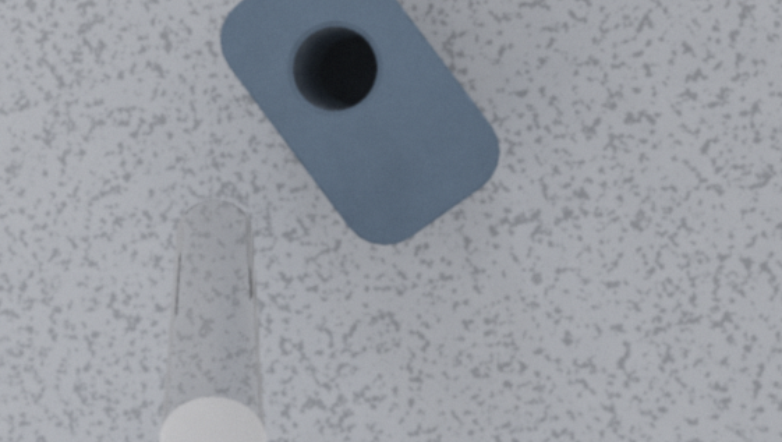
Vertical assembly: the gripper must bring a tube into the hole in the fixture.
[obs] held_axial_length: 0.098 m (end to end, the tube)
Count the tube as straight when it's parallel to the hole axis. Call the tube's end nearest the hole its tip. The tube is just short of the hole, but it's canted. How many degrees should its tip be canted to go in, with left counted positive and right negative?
-10°
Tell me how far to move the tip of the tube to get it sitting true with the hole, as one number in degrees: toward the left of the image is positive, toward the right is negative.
-10°
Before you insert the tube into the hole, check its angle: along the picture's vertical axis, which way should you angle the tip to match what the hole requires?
Down
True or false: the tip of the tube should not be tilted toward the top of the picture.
True
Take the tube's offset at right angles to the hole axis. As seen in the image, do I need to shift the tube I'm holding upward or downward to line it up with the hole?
upward
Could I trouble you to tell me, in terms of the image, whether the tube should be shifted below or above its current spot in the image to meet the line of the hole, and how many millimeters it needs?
Above, 23.7 mm
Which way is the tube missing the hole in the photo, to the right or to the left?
It's missing it to the left.
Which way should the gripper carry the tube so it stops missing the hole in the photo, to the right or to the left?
It should carry it to the right.
